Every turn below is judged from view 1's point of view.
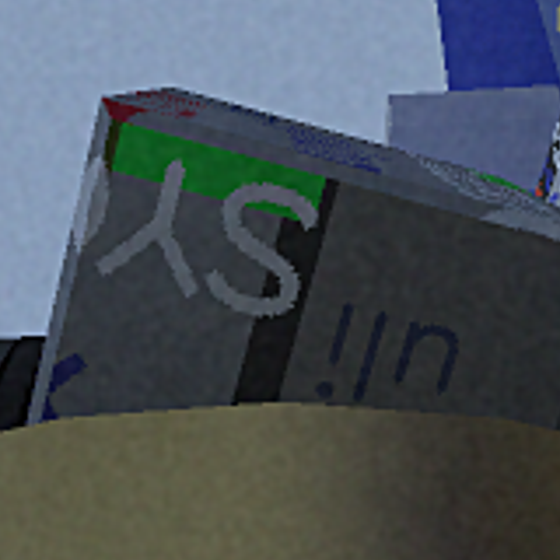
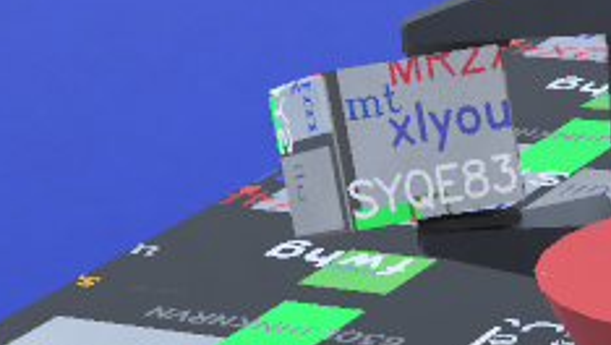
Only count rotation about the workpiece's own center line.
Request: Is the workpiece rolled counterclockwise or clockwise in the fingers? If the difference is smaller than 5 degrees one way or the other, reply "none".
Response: Clockwise
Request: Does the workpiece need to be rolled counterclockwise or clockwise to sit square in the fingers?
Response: Counterclockwise
